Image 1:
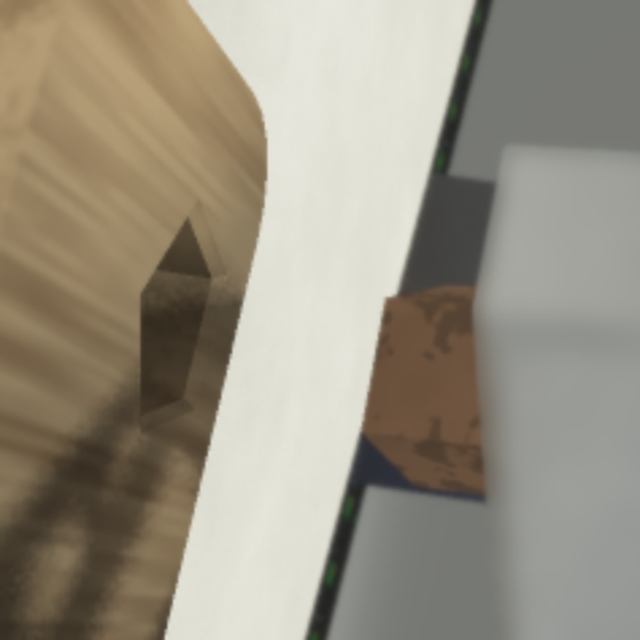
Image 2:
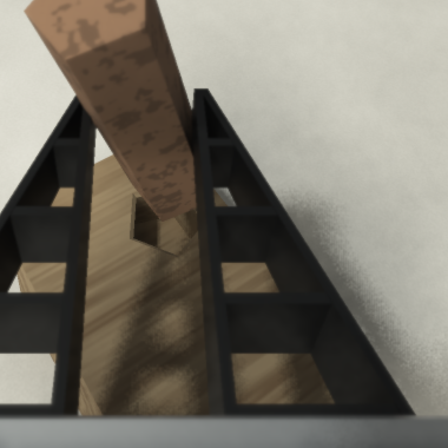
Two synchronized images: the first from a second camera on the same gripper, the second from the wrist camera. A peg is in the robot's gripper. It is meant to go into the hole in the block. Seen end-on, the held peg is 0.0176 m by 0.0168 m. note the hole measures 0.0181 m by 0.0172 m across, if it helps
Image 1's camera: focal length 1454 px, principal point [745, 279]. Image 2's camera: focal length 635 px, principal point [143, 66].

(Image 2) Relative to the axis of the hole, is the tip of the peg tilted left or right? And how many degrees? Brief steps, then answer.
Tip at [173, 181]
50 mm back along its center line: [117, 62]
If it were straight, that would be at [204, 14]
The difference has a component of 74.3 px left
At about 6.38 px/mm, that's 74.3 / 6.38 = 11.6 mm
Its back end leans asin(11.6 / 50) = 13° that way, so its tip points right
Final answer: Right, 13°
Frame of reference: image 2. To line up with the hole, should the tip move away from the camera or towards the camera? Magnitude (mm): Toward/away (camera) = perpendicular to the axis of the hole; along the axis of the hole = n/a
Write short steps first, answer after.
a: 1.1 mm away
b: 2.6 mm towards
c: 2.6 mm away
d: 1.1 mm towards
Image 2: tip at [173, 181], hole at [166, 218]
Image 1: tip at [417, 379], hole at [182, 321]
Let g be the gap along the axis, d the offset away from image 2's camera, and s the offset to the right in image 2
s ≈ 0.2 mm
In image 2 it looks 7.9 mm out along the axis: 0.49 g + 0.87 d = 7.9
In image 1 it looks 19.1 mm out along the axis: 0.95 g + 0.26 d + 0.2 s = 19.1
Solving: g = 20.8 mm, d = -2.6 mm
Final answer: c
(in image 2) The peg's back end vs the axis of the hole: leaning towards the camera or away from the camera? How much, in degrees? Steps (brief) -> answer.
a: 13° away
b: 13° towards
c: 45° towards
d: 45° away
Tip at [173, 181]
50 mm back along its center line: [117, 62]
If it were straight, that would be at [204, 14]
The difference has a component of 50.2 px towards the camera
At about 4.53 px/mm, that's 50.2 / 4.53 = 11.1 mm
Its back end leans asin(11.1 / 50) = 13° that way, so its tip points away from the camera
Final answer: b
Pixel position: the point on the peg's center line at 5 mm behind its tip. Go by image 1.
[470, 384]
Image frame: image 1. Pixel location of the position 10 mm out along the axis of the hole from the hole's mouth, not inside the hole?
[299, 339]
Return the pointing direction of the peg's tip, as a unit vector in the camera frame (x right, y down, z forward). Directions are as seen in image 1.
[-0.96, -0.07, 0.28]
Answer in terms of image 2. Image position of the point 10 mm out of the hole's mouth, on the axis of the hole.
[170, 196]
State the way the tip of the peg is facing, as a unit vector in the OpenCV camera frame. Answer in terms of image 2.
[0.21, 0.52, 0.83]
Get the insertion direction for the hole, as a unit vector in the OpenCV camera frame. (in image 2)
[-0.06, 0.67, 0.74]
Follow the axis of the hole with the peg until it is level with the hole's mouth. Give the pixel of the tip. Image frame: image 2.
[165, 227]
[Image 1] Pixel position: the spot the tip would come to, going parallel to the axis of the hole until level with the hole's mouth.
[171, 341]
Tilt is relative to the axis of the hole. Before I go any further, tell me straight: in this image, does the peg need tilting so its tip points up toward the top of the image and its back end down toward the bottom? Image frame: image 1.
Yes
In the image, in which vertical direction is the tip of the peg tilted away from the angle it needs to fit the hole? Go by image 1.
Down
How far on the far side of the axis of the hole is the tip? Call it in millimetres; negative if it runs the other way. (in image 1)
-1.9
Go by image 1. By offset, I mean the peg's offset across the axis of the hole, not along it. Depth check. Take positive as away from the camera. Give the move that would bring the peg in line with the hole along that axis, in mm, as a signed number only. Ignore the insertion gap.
+1.9
